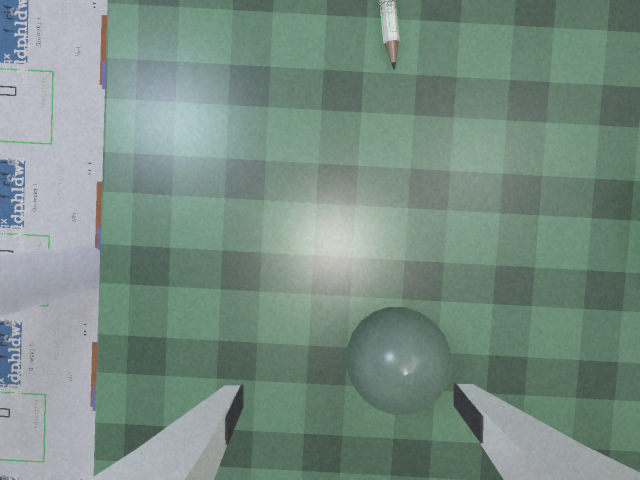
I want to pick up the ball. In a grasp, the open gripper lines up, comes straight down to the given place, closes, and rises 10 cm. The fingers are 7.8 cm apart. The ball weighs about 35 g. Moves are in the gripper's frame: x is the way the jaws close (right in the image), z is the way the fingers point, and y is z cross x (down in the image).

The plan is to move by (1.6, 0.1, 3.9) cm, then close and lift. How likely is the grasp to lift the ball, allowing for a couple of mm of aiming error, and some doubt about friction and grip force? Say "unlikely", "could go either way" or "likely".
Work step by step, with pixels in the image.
Open fingertips: (294, 362) and (461, 361)
Their height above the table: 2.5 cm
Way in: clear.
The fingers overlap it by 2.3 cm from their tips.
Width at the pads: 4.7 cm
Once gripped, the pads press on it head-on.
Weight: about 35 g
Center of mass: (398, 359), 0.1 cm horizontally from the middle of where it's gripped
The pads can hold that.
Answer: likely

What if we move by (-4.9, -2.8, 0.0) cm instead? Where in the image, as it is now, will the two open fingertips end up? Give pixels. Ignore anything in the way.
(110, 322) and (321, 321)

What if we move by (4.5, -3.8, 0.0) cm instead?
(362, 293) and (575, 292)

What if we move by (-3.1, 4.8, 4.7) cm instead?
(200, 452) and (359, 451)
